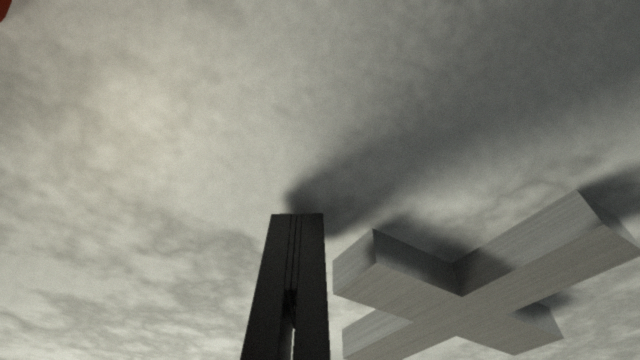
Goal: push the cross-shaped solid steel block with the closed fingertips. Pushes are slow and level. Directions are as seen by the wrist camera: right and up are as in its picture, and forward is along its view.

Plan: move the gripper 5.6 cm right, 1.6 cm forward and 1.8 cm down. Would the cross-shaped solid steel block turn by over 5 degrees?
Yes

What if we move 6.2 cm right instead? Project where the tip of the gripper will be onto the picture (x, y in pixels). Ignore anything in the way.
(501, 237)
